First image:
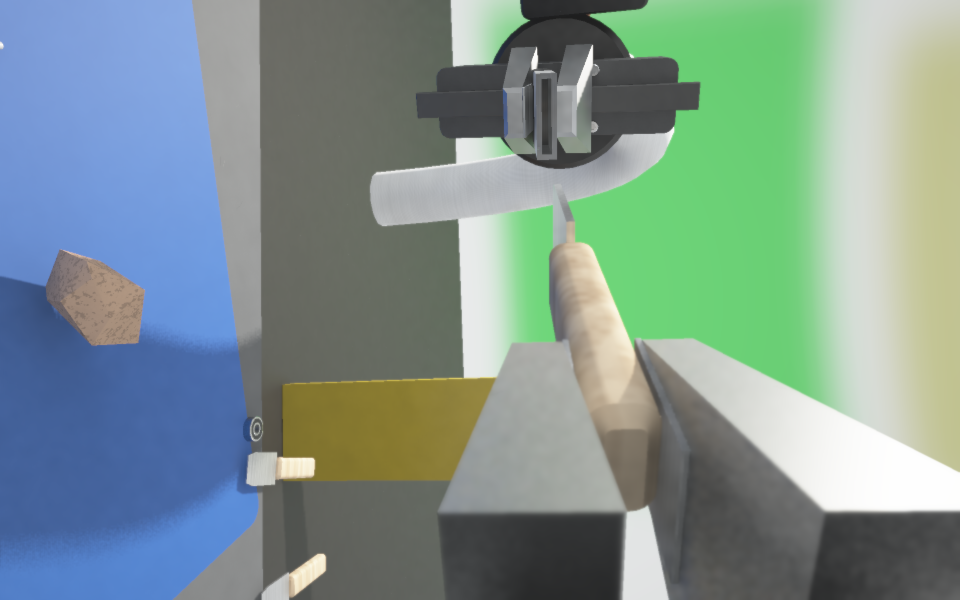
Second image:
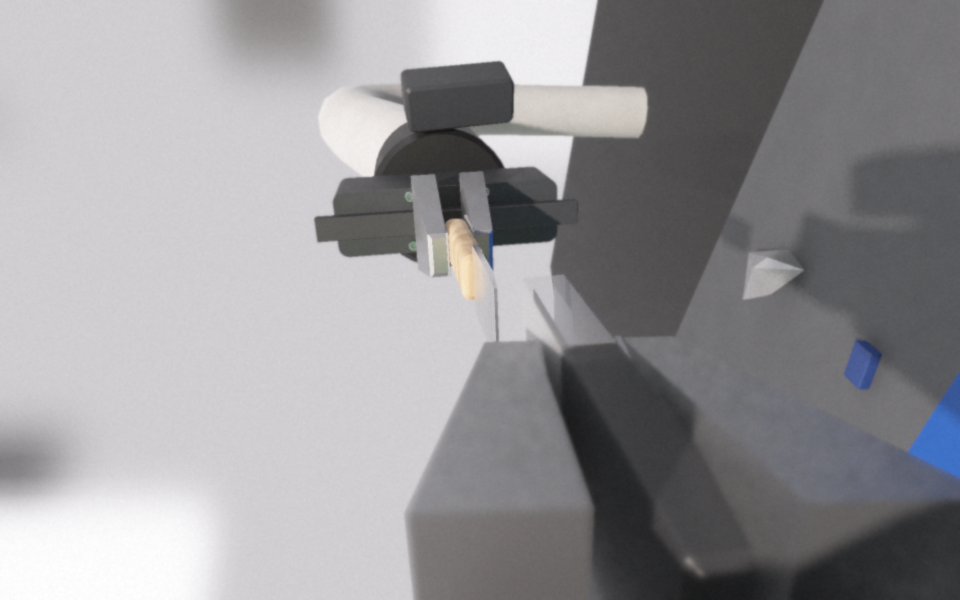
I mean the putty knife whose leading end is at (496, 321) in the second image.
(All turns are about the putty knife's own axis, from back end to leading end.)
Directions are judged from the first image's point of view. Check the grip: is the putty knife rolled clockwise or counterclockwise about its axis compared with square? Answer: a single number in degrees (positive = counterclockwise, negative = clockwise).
0
